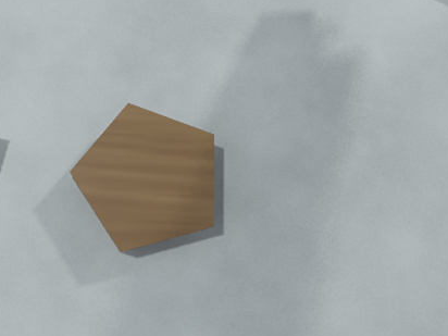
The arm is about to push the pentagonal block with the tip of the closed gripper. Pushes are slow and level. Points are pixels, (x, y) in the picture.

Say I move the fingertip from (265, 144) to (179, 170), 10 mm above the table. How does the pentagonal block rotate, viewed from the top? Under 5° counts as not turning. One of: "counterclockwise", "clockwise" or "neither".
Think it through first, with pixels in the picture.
In the picture, it goes mostly left.
The center of mass is at (147, 179).
The push's line passes through the center of mass.
Pushing left, through the center of mass, slides it with almost no turn.
Answer: neither
